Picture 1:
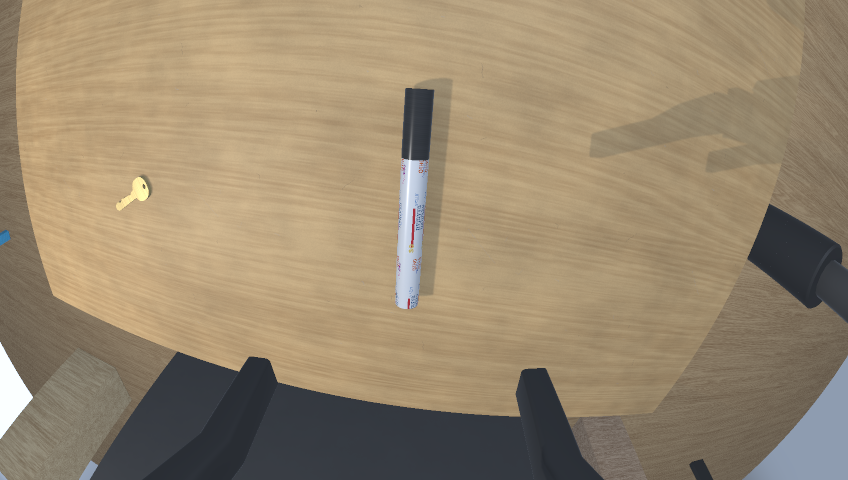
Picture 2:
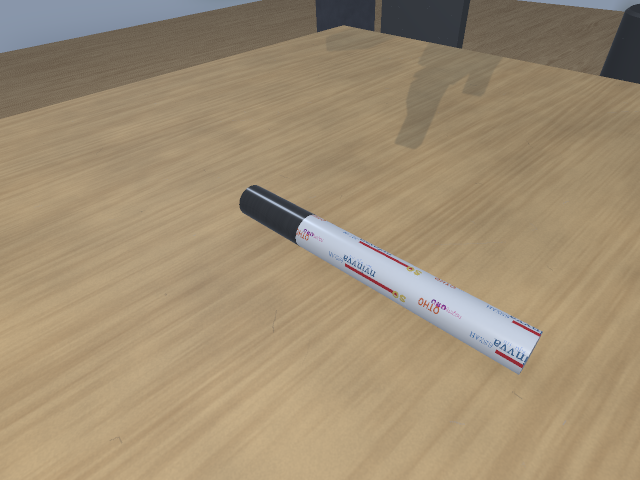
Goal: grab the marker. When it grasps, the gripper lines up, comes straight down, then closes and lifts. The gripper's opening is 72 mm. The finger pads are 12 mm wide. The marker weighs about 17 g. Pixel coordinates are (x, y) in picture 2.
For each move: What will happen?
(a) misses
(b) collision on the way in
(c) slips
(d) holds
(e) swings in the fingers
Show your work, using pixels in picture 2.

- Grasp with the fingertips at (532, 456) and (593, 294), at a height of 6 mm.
Way in: clear.
Between the pads: nothing. They close 4 mm to the side of it.
Answer: a
